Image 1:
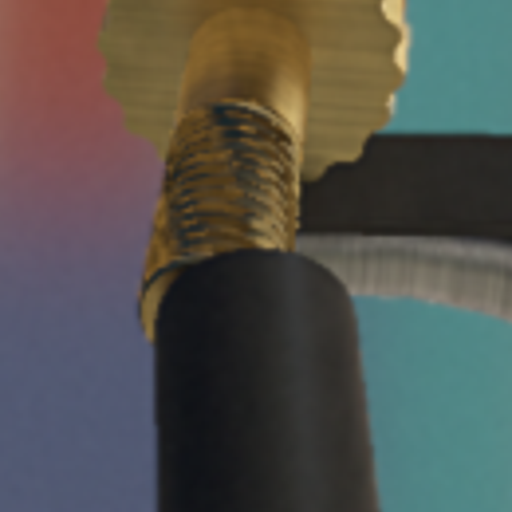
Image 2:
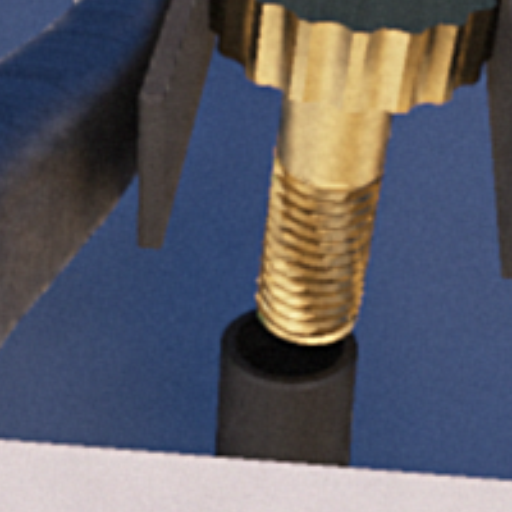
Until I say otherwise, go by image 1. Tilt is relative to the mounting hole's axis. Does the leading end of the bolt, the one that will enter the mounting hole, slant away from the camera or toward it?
toward
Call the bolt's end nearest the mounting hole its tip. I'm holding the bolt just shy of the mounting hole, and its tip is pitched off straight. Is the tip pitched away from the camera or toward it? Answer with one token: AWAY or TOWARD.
TOWARD
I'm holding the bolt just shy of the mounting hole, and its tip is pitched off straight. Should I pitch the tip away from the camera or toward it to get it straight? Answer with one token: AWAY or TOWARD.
AWAY
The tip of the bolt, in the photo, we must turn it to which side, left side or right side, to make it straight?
right
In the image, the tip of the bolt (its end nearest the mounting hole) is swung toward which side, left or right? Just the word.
left
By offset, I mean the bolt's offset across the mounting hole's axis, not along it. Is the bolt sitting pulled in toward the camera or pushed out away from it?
Pushed out away from the camera, 1 mm.
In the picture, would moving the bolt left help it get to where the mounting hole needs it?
No
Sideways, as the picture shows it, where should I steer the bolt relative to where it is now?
Further right
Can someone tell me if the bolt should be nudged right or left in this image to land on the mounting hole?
It should be nudged right.
